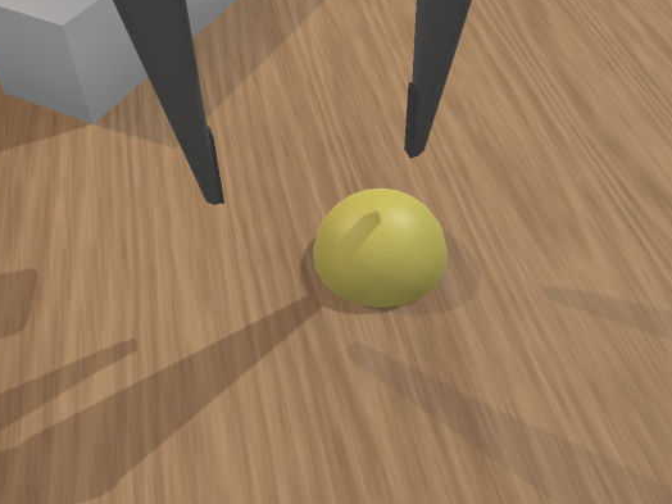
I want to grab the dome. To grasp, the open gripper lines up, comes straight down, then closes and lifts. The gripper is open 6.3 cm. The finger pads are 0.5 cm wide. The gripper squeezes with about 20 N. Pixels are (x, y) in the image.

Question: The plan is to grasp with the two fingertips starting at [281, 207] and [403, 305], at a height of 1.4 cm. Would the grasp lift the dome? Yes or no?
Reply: No
